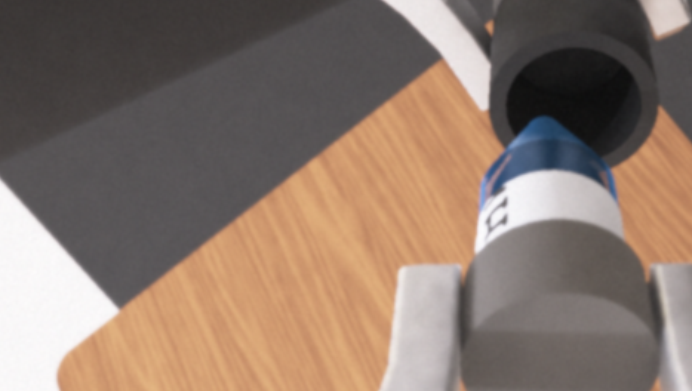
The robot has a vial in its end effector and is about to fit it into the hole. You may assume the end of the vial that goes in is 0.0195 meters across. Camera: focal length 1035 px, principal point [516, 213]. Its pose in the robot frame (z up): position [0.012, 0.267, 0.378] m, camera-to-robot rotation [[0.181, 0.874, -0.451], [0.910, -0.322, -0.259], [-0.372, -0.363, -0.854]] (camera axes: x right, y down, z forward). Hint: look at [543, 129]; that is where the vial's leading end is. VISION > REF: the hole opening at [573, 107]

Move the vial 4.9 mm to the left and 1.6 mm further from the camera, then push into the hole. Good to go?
No. That move goes the wrong way. Move the vial 4.9 mm to the right and 1.6 mm further from the camera. Then guide it straight in.
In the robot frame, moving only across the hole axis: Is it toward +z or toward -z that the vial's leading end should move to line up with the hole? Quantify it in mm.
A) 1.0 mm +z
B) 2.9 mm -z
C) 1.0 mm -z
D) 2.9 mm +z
B
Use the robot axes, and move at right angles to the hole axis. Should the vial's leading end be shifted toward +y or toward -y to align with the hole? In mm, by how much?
4.0 mm +y
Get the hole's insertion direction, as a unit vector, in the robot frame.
[-0.89, 0.00, -0.46]
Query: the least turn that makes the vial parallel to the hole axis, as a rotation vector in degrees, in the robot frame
[1, 0, -1]
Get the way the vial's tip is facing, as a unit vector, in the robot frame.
[-0.89, -0.03, -0.45]
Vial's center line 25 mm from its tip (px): [550, 228]
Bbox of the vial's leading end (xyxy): [528, 116, 559, 142]
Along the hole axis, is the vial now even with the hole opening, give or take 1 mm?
No
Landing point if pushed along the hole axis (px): [543, 100]
